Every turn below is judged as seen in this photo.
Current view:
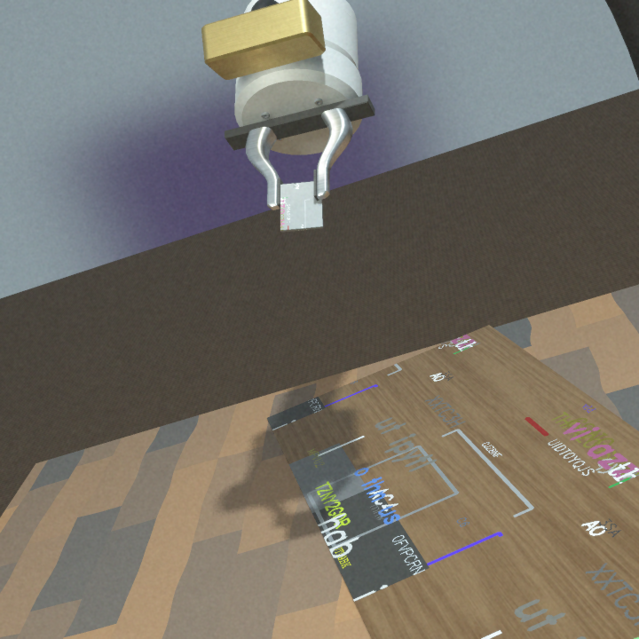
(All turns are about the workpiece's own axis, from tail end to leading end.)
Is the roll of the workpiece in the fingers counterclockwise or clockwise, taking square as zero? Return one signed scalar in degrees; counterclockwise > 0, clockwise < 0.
-13.5
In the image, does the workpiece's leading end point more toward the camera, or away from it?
toward
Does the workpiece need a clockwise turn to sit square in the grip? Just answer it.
no
